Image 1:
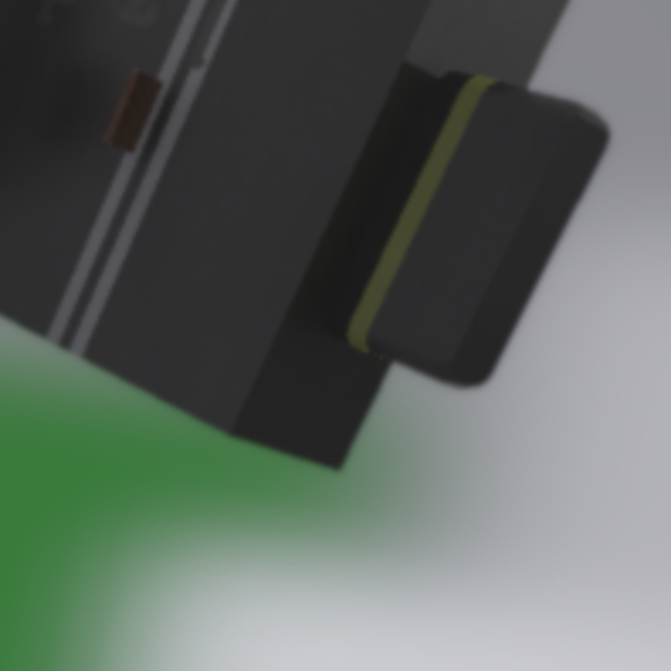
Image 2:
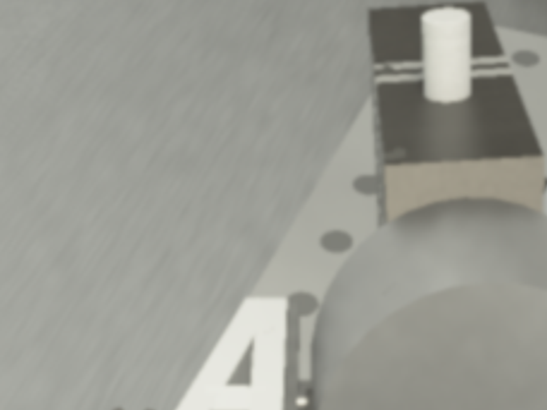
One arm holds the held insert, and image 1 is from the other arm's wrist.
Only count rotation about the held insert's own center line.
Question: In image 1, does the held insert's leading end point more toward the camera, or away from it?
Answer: toward
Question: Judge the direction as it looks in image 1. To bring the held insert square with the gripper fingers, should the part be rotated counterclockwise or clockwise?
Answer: counterclockwise
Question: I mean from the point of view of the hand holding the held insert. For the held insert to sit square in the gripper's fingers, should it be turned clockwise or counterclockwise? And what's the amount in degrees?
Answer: 5.2° clockwise
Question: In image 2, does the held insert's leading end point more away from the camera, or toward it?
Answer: away
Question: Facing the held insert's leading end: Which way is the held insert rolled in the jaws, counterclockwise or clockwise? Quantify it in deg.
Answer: 5.2° clockwise
